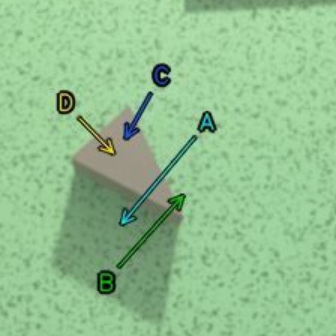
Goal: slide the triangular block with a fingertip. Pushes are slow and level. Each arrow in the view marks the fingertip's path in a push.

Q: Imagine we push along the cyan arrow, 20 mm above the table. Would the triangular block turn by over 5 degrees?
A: Yes
